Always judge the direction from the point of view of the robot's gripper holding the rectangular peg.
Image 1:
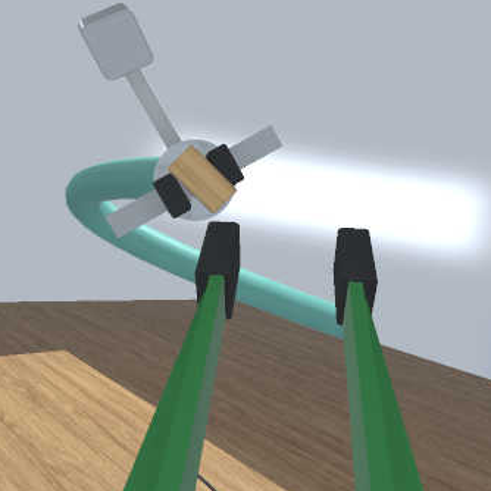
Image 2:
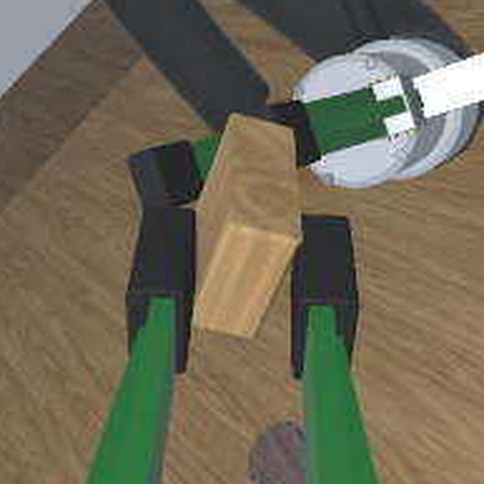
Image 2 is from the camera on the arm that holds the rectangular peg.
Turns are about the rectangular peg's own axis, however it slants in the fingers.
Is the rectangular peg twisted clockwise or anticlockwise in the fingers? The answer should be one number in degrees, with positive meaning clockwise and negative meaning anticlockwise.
16
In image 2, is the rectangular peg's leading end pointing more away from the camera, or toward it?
away
